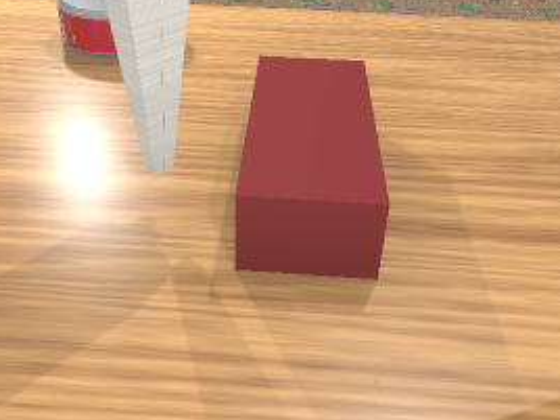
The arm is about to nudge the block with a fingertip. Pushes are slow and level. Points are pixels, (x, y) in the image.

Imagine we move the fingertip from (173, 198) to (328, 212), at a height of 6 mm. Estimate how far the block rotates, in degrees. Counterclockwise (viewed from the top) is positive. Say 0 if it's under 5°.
33

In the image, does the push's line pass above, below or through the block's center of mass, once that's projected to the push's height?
Below it

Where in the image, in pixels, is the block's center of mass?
(309, 149)

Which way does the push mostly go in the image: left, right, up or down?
right
